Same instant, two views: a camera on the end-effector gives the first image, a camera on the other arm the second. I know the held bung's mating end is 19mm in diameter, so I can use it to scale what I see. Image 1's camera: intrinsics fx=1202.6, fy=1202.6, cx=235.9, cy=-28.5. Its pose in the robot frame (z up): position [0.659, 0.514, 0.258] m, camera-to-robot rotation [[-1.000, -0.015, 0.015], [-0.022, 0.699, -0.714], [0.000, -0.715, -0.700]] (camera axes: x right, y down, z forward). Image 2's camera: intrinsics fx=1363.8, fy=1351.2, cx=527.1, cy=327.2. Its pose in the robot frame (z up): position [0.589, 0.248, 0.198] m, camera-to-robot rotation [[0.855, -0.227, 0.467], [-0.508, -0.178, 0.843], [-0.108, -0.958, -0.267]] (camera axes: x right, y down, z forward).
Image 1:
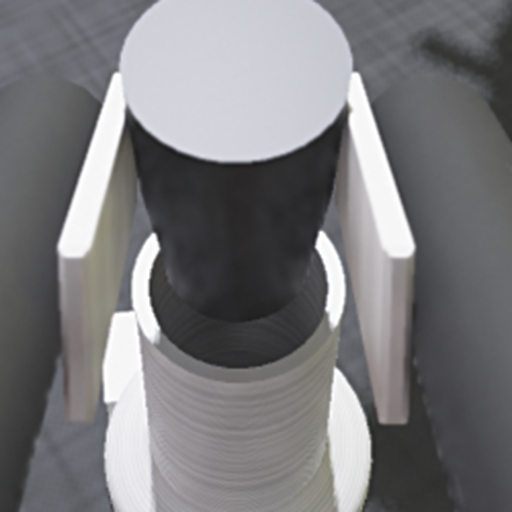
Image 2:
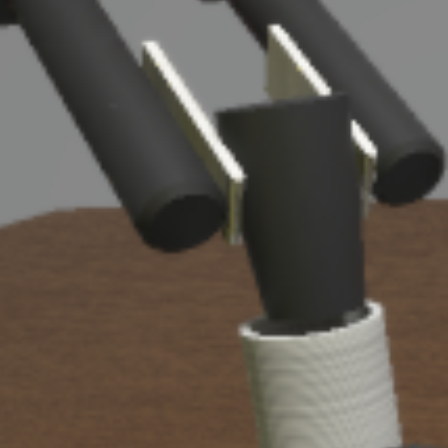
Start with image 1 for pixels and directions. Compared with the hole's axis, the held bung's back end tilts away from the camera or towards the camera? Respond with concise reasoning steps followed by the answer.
If it were straight, the held bung would be seen about 32° from end-on
It's seen about 30° from end-on
Its back end leans 32 - 30 = 2° towards the camera, so its tip points away from the camera
Final answer: Towards

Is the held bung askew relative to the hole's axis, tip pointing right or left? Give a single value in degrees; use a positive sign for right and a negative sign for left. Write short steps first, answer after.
Tip at [237, 254]
30 mm back along its center line: [236, 80]
If it were straight, that would be at [237, 68]
The difference has a component of 1.2 px left
At about 11.32 px/mm, that's 1.2 / 11.32 = 0.1 mm
Its back end leans asin(0.1 / 30) = 0° that way
Final answer: 0

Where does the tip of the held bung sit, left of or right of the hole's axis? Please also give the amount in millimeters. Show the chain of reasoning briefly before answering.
Tip at [237, 254], hole at [238, 283]
Gap along the axis ≈ 1.9 mm
Pushed straight in, it lands at [237, 264]
Its miss has a component of 1.2 px left
Scale that way ≈ 9.39 px/mm
Offset = 1.2 / 9.39 = 0.1 mm
Final answer: 0.1 mm left

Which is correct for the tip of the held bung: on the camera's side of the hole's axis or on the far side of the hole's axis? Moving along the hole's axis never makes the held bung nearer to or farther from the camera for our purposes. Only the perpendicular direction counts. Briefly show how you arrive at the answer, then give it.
Image 1: tip at [237, 254], hole at [238, 283]
Image 2: tip at [316, 309], hole at [311, 318]
Let g be the gap along the axis, d the offset away from image 1's camera, and s the offset to the right in image 1
s ≈ -0.1 mm
In image 1 it looks 3.0 mm out along the axis: 0.52 g + 0.86 d = 3.0
In image 2 it looks 1.3 mm out along the axis: 0.97 g - 0.22 d - 0.09 s = 1.3
Solving: g = 1.9 mm, d = 2.4 mm
Final answer: Far side
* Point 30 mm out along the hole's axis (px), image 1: [238, 102]
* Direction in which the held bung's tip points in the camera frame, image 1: [0.00, 0.68, 0.73]
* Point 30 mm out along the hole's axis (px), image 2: [281, 129]
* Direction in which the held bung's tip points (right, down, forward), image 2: [0.13, 0.97, 0.23]
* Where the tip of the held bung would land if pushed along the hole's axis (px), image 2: [318, 321]

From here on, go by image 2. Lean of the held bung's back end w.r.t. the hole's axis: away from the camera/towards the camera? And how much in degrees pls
3° away
